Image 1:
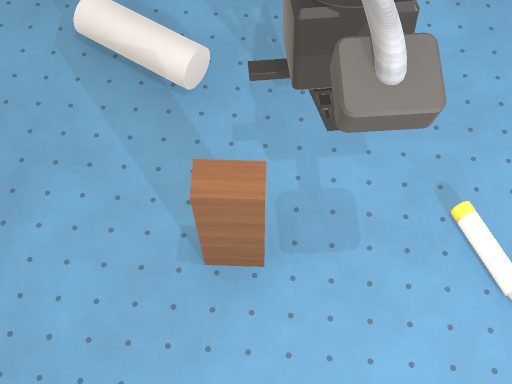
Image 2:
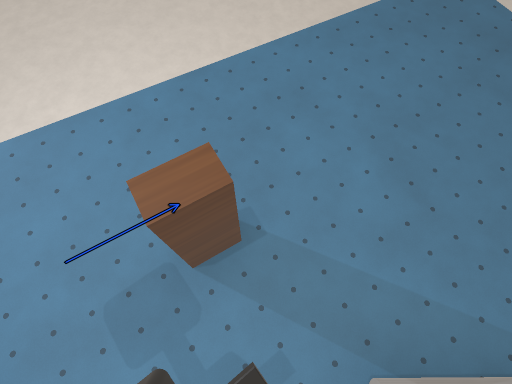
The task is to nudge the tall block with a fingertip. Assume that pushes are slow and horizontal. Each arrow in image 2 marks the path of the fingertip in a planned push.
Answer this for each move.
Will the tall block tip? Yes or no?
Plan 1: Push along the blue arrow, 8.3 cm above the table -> Yes
